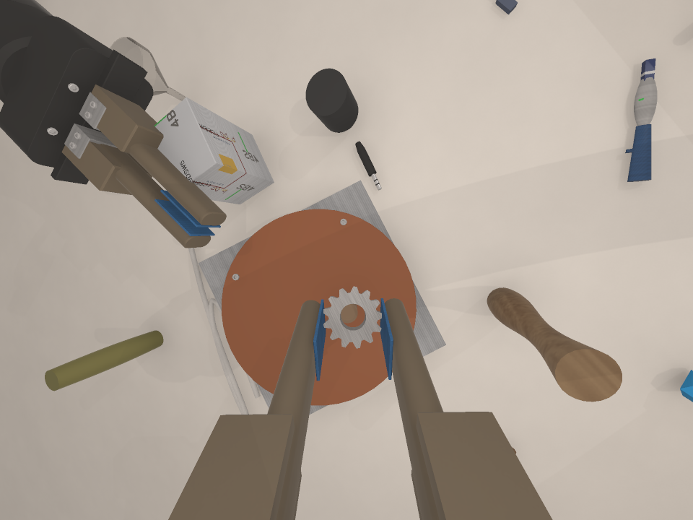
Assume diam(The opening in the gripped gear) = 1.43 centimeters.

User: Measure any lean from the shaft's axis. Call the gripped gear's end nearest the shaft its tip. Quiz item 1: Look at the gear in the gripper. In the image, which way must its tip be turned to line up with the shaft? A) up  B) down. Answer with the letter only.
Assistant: A
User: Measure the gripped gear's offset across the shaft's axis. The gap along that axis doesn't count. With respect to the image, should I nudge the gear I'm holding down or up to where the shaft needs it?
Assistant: down
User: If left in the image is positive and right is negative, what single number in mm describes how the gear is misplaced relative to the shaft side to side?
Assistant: -3.3 mm
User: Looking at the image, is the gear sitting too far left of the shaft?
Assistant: No
